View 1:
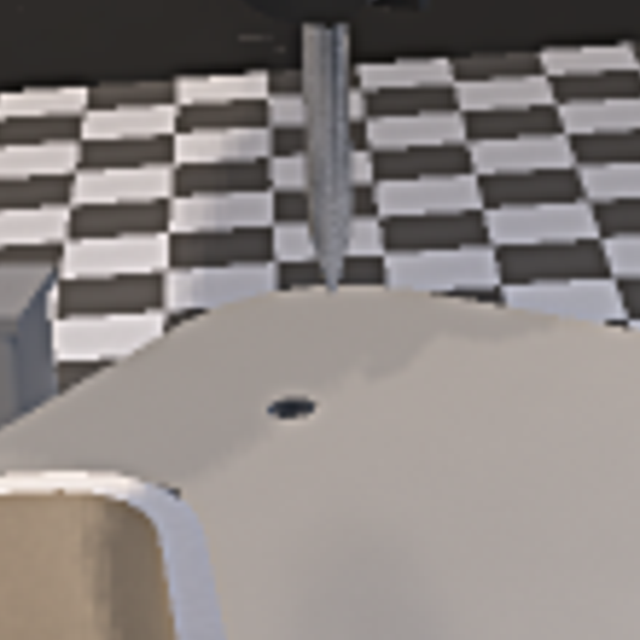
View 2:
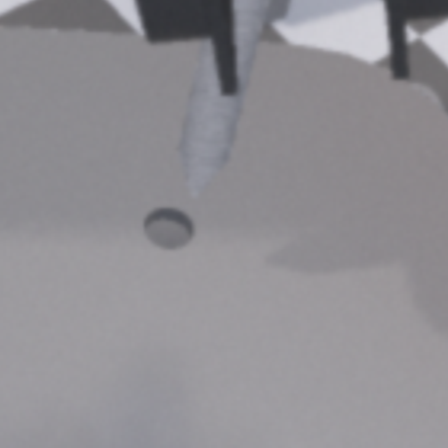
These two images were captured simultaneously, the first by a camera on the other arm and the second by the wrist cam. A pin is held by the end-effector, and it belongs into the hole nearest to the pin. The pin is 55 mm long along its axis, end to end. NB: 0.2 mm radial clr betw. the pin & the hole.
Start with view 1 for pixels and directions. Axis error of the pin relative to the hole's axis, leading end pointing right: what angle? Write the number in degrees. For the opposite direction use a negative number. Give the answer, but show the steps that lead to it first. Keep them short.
Leading end at (332,291)
20 mm back along its center line: (326,90)
If it were straight, that would be at (316,88)
The difference has a component of 9.6 px right
At about 10.94 px/mm, that's 9.6 / 10.94 = 0.9 mm
Its back end leans asin(0.9 / 20) = 3° that way, so its leading end points left
Answer: -3
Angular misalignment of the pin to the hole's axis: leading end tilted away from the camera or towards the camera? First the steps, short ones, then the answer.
If it were straight, the pin would be seen about 68° from end-on
It's seen about 66° from end-on
Its back end leans 68 - 66 = 2° towards the camera, so its leading end points away from the camera
Answer: away
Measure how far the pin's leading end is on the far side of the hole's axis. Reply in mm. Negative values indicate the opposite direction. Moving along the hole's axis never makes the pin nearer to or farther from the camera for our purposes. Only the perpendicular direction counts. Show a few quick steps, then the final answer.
View 1: leading end at (332,291), hole at (291,408)
View 2: leading end at (194,193), hole at (168,228)
Let g be the gap along the axis, d the offset away from view 1's camera, and s the offset to the right in view 1
s ≈ 4.7 mm
In view 1 it looks 10.5 mm out along the axis: 0.92 g + 0.4 d = 10.5
In view 2 it looks 1.5 mm across the axis (right is positive): 0.67 d + 0.74 s = 1.5
Solving: g = 12.7 mm, d = -3.0 mm
Answer: -3.0
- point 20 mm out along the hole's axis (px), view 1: (275,212)
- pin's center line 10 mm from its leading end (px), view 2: (210,124)
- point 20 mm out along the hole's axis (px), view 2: (198,86)
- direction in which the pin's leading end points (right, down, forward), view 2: [-0.21, 0.52, 0.83]
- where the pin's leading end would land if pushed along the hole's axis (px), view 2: (175,279)
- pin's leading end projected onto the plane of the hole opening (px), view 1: (341,417)
